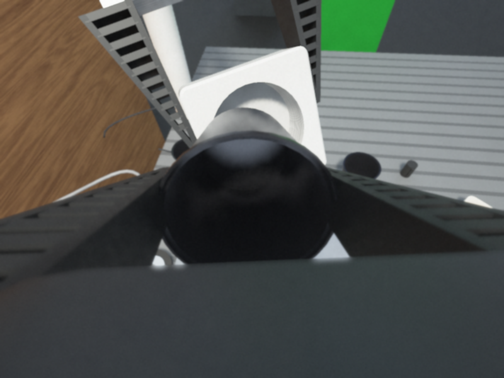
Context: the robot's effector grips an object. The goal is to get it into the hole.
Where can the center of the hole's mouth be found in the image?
(259, 134)
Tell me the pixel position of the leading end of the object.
(244, 152)
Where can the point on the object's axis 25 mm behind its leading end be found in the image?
(246, 174)
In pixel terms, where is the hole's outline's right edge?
(304, 131)
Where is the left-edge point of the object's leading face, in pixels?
(199, 152)
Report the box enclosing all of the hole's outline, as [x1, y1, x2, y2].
[211, 81, 304, 179]
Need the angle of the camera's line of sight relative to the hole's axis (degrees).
22
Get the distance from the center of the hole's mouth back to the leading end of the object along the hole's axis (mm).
23.6
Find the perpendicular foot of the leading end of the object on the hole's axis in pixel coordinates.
(273, 143)
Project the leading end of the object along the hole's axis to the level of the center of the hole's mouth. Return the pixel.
(235, 142)
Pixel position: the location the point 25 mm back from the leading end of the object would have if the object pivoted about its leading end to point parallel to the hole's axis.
(258, 168)
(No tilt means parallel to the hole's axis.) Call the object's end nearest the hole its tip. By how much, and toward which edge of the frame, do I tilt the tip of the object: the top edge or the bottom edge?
7° toward the bottom edge
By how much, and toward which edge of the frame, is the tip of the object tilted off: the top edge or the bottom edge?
7° toward the top edge
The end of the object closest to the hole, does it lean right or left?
It leans right.
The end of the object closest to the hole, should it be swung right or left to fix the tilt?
It should be swung left.
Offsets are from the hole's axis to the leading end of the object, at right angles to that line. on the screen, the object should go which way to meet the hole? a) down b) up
b
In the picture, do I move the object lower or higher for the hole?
Move it higher in the picture.
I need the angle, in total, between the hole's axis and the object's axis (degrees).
15
